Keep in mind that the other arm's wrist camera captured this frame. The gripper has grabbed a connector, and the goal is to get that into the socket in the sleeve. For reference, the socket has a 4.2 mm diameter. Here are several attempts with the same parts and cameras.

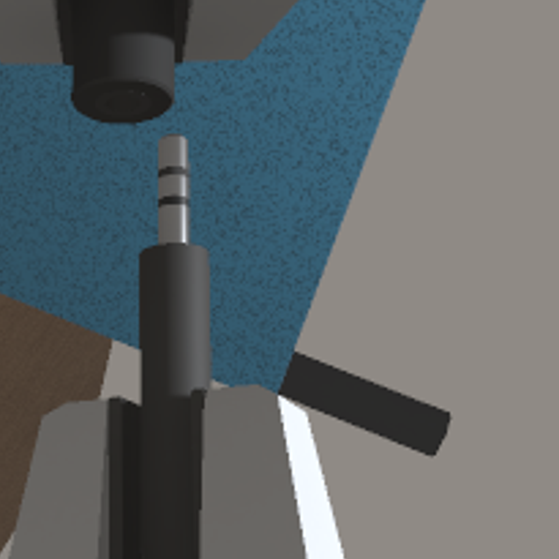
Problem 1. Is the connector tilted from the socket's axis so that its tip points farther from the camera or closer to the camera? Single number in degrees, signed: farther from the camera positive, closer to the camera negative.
-1.0

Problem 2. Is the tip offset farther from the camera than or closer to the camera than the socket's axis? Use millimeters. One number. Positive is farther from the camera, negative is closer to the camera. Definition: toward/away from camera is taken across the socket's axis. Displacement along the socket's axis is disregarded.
-2.4

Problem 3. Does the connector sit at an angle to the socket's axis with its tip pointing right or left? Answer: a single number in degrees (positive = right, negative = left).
+0.5

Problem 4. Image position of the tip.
(173, 138)

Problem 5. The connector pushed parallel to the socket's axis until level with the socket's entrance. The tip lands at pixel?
(172, 92)

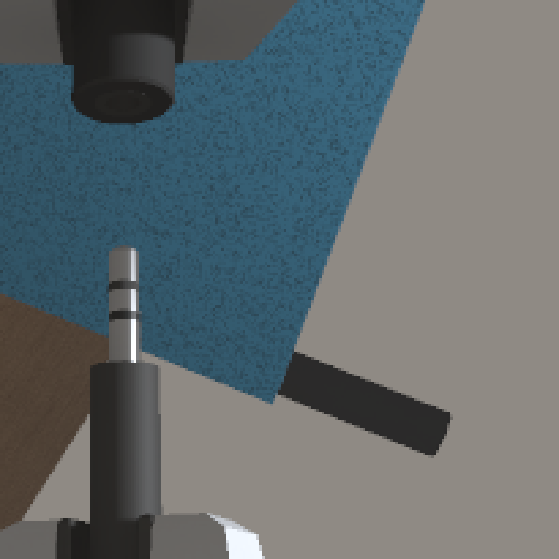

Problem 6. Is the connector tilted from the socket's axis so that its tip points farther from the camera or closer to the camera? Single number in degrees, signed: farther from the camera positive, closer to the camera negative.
0.0

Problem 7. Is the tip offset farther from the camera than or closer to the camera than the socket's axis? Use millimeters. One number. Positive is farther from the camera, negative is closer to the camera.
-0.1

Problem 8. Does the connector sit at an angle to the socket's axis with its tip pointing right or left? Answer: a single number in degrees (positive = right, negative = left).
0.0

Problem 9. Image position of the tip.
(123, 249)

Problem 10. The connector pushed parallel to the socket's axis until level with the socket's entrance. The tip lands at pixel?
(122, 102)

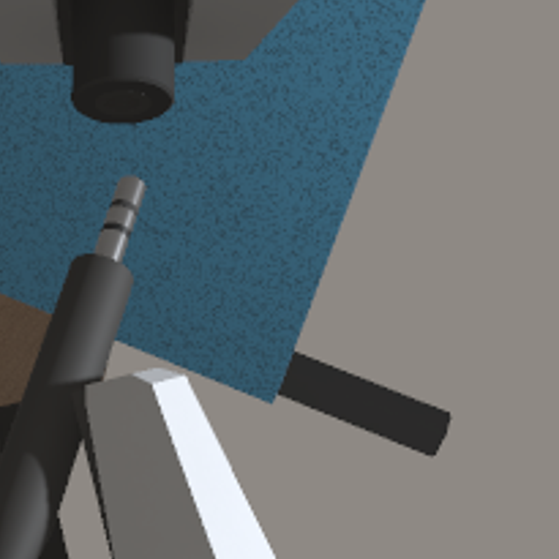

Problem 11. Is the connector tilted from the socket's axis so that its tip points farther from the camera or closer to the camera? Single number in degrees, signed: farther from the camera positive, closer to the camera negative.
+14.9

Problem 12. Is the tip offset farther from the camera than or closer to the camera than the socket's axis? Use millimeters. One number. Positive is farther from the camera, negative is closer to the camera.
+8.0

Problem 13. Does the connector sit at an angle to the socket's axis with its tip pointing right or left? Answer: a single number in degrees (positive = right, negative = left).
+15.8

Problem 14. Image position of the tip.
(133, 181)

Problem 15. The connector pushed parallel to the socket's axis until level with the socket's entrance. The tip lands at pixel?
(133, 132)

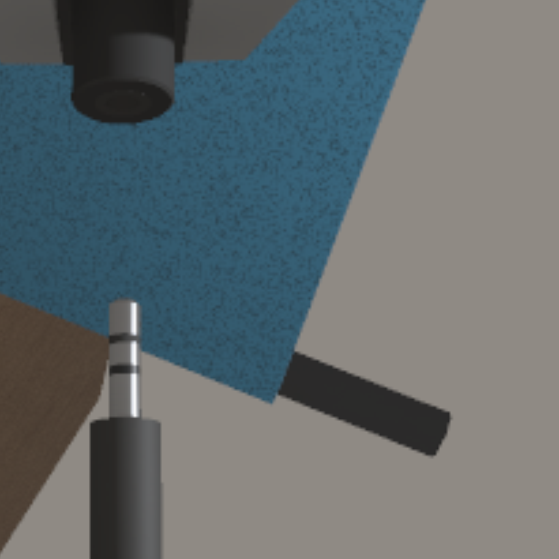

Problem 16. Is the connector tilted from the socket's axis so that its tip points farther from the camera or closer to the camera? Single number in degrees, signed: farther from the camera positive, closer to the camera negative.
0.0

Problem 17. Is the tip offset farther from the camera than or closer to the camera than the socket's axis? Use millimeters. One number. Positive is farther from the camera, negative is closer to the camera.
0.0

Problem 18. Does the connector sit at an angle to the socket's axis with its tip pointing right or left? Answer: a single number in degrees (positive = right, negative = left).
0.0

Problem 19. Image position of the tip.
(124, 301)

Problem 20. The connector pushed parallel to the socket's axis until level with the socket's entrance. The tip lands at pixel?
(123, 103)

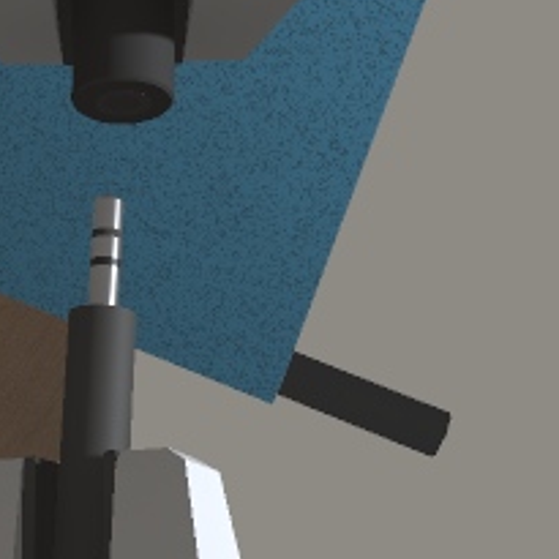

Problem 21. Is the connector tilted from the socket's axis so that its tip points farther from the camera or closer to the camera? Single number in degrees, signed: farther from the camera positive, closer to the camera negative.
-1.1

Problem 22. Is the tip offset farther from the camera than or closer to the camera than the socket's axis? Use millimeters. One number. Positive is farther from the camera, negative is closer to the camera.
+1.3

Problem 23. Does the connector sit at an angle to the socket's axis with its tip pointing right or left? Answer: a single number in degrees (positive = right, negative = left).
+3.2

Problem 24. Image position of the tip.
(109, 198)

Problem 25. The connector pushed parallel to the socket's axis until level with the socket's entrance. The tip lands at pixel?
(108, 108)

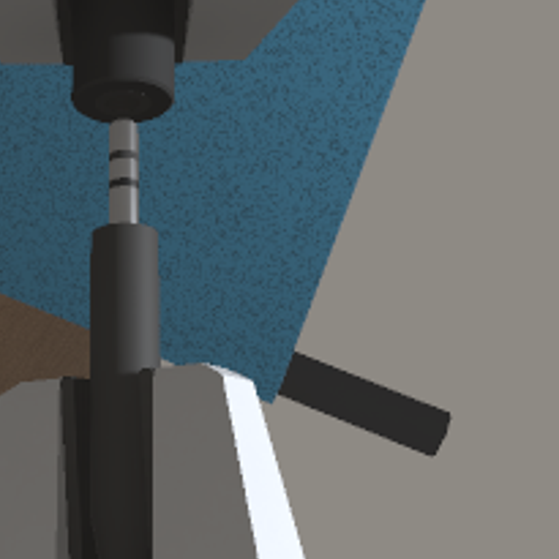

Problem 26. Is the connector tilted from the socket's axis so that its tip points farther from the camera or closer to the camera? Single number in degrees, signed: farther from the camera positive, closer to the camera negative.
0.0

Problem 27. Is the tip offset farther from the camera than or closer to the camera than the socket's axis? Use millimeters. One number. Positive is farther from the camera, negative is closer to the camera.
0.0

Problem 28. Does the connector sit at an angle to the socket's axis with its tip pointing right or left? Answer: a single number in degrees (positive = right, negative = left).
-0.1

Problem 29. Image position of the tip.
(123, 123)

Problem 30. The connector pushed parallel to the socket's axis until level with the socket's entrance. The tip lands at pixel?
(123, 103)

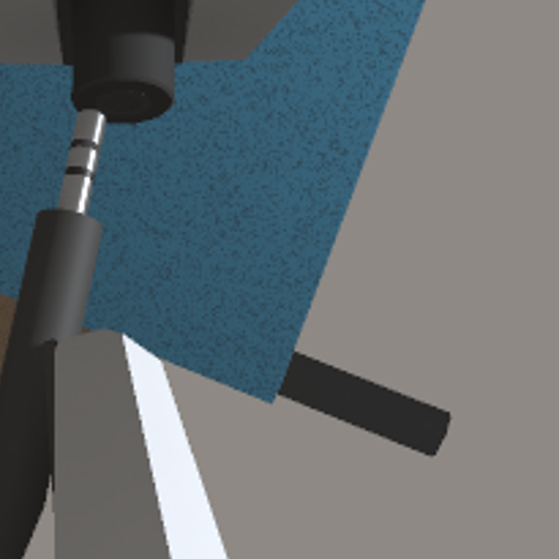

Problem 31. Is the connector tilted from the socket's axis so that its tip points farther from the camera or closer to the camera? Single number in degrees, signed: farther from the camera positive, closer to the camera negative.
+0.7

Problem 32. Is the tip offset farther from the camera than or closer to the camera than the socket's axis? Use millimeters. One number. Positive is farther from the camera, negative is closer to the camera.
-0.7

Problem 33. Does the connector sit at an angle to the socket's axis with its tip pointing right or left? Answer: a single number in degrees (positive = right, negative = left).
+11.1

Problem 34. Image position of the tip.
(93, 113)

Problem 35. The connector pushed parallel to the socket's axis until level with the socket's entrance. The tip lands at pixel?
(93, 100)

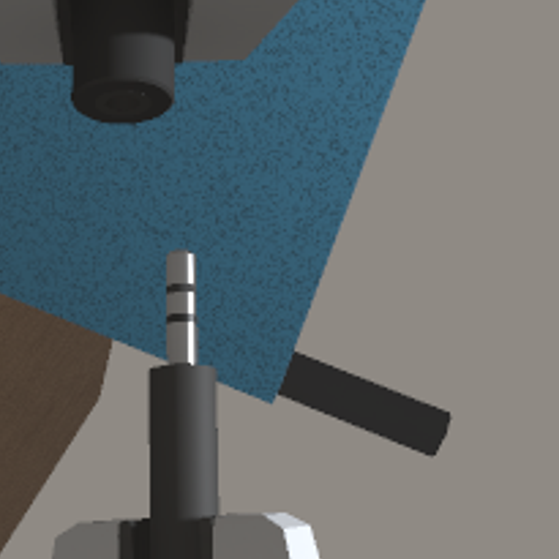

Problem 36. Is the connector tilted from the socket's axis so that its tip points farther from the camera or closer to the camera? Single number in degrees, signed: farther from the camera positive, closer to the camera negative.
-4.1

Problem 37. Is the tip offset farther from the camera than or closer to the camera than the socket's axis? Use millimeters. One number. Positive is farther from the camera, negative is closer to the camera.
+3.9

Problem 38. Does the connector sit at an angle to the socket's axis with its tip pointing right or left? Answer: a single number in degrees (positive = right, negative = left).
+0.3

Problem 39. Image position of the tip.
(180, 252)

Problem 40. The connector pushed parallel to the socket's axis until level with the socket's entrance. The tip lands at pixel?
(177, 116)
